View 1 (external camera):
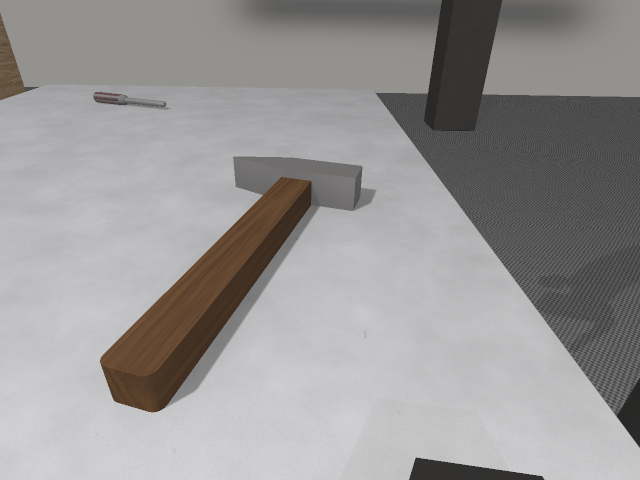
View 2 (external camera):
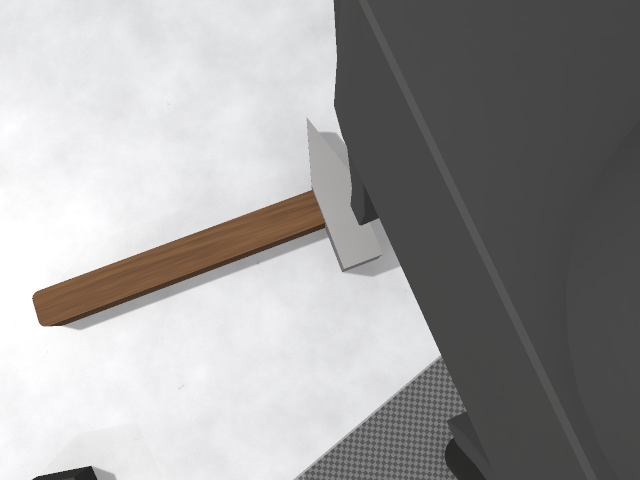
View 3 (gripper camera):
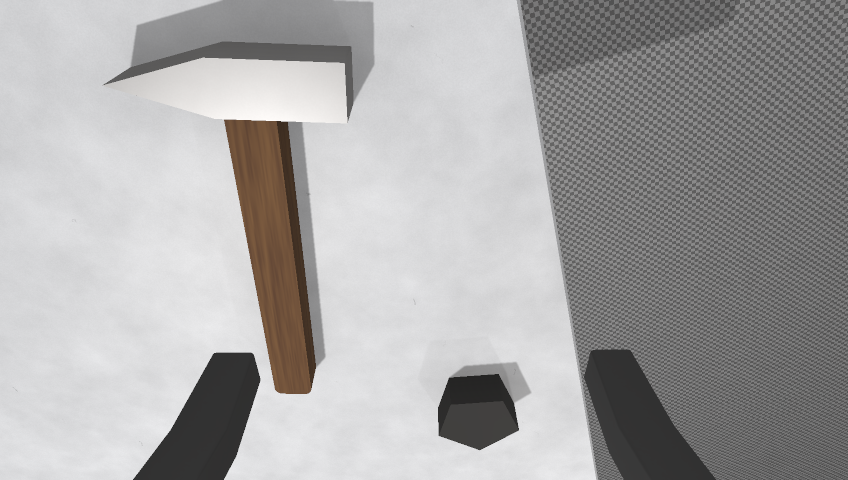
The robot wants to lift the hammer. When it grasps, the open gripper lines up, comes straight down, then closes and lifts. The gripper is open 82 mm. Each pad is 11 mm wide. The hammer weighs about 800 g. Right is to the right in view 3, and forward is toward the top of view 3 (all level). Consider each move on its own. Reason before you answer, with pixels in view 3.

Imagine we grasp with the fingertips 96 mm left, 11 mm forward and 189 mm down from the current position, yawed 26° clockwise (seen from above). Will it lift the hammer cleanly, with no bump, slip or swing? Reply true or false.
Open fingertips: (163, 48) and (315, 113)
Their height above the table: 11 mm
Way in: a finger hits the hammer at (313, 119).
Answer: false

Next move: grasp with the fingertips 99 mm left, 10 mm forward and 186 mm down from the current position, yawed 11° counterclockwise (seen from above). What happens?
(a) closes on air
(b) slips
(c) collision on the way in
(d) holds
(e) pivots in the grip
Open fingertips: (161, 99) and (307, 69)
Their height above the table: 14 mm
Way in: a finger hits the hammer at (305, 89).
Answer: c
